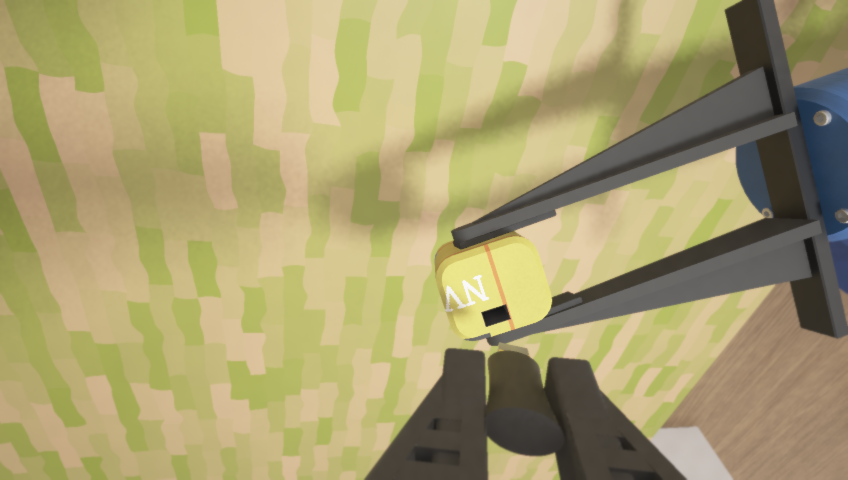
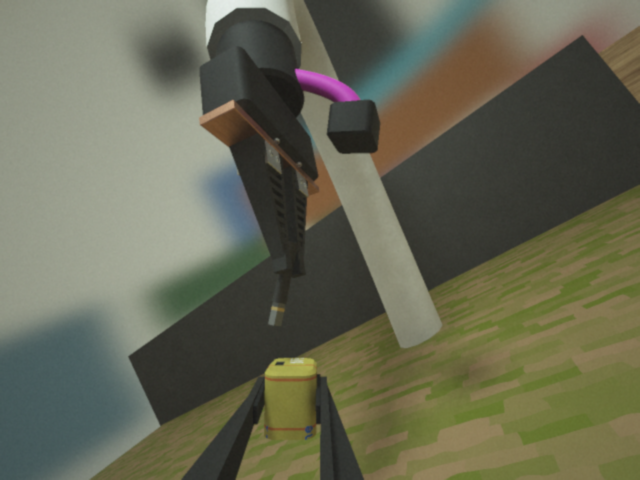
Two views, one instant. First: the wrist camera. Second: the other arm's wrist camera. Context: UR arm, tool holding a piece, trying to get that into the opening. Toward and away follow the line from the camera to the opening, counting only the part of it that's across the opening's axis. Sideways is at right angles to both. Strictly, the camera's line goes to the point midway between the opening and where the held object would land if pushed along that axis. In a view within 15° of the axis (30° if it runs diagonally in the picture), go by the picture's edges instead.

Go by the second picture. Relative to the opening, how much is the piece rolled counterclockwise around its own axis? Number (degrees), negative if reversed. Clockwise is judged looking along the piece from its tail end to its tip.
-28

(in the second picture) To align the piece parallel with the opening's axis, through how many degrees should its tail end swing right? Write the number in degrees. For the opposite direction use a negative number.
-11

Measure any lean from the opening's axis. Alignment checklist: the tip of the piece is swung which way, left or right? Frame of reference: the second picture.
left

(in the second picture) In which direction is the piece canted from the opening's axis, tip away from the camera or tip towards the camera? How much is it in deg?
Towards, 4°

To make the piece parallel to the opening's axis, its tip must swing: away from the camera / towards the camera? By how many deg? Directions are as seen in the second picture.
Away, 4°

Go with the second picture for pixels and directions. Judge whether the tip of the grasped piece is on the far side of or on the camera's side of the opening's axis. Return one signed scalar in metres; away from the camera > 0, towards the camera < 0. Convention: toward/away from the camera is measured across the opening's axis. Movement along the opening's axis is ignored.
0.0007

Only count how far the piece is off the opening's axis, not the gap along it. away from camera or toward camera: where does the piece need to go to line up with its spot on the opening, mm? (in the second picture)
toward camera, 0.7 mm
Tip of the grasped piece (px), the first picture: (511, 353)
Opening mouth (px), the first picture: (495, 315)
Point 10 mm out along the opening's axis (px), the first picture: (500, 325)
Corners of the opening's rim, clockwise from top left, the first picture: (481, 312), (505, 304), (510, 319), (486, 326)
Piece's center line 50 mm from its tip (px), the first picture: (522, 425)
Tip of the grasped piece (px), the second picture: (274, 325)
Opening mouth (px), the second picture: (279, 363)
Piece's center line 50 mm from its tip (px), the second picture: (290, 247)
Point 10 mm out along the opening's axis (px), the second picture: (280, 346)
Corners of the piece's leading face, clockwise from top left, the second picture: (268, 324), (275, 324), (281, 326), (273, 325)
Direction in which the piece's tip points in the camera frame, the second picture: [-0.18, 0.96, -0.24]
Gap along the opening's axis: 0.0223 m
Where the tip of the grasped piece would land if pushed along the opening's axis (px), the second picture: (273, 363)
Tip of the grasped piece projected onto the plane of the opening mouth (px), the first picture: (498, 326)
